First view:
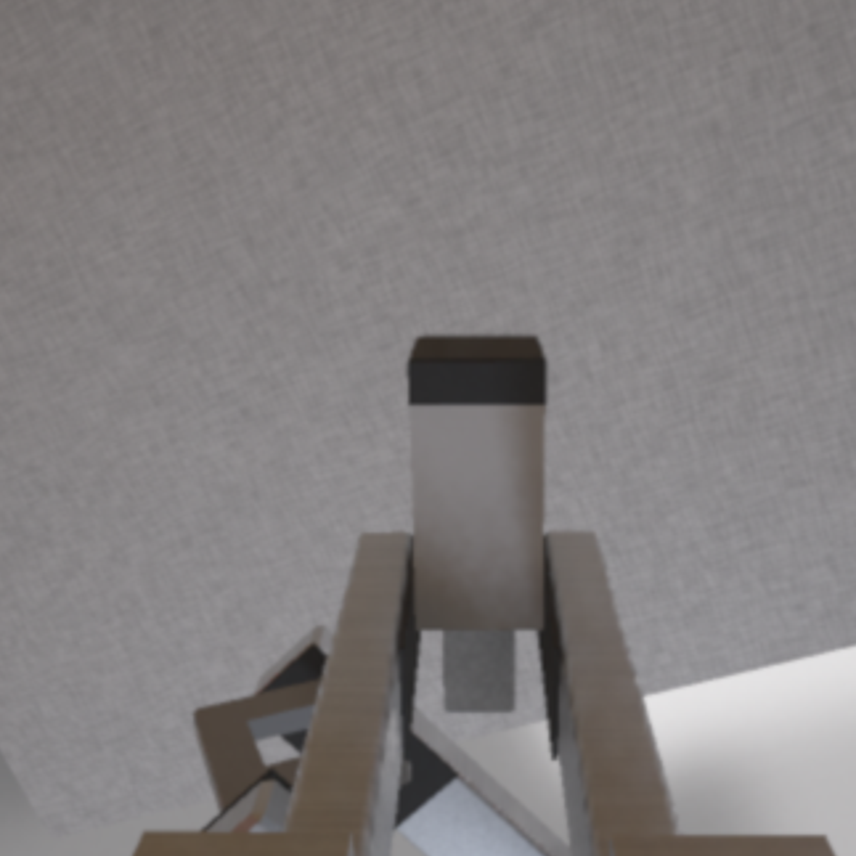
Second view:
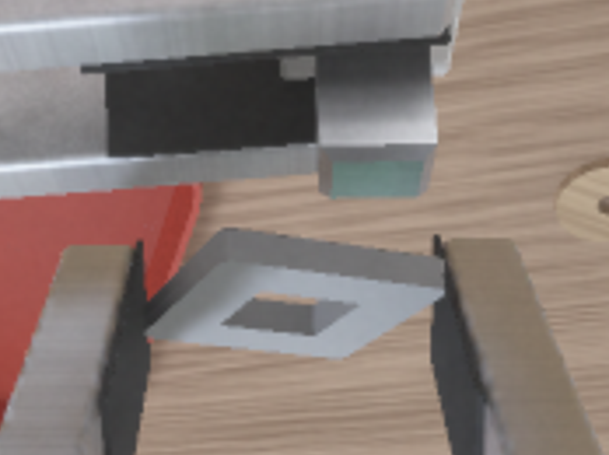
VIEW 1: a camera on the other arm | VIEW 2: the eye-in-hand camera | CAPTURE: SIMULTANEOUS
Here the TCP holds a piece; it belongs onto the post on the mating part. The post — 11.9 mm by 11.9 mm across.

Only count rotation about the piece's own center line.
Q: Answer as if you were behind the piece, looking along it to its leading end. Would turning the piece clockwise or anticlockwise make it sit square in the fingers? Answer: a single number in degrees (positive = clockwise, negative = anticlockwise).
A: -25
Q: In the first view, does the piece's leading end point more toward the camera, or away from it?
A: Toward
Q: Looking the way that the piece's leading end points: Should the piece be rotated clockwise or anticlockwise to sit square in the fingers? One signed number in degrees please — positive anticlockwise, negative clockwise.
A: 25
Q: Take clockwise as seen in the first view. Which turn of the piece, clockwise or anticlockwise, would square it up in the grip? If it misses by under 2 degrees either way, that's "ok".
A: Clockwise
